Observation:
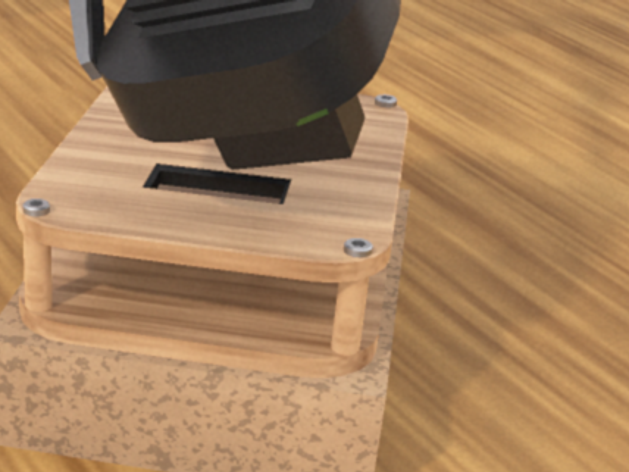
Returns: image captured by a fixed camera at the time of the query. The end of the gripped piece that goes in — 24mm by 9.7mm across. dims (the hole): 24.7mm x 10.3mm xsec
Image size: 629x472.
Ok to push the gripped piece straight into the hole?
Not yet. Swing the gripped piece's tail end 24° right and 15° to the far side, pivoting on its tip. Turn it 11° counterclockwise, as seen from its tail end. Shift the gripped piece 14 mm left and 9 mm to the far side. Then guide it straight in.
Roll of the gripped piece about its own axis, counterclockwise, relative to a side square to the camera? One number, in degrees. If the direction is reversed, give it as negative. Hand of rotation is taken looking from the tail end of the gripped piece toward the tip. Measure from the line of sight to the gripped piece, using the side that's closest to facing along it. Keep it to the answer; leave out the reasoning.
-29
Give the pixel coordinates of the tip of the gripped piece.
(296, 147)
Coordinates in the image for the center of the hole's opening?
(217, 183)
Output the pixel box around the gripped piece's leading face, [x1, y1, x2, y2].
[232, 123, 363, 170]
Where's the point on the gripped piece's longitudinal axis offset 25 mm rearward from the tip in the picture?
(247, 29)
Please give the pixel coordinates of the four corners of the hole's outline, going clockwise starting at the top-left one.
(160, 165), (286, 180), (278, 201), (148, 186)
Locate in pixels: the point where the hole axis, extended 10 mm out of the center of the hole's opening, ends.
(220, 133)
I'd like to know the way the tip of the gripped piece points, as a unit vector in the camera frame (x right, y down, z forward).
[0.39, 0.66, 0.64]
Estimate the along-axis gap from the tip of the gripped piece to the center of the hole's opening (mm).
12 mm
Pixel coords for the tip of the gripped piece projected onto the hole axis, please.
(221, 124)
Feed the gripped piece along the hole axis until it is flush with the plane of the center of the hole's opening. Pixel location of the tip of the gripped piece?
(291, 207)
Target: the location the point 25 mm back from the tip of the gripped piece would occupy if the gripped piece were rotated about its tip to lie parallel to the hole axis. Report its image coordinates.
(310, 5)
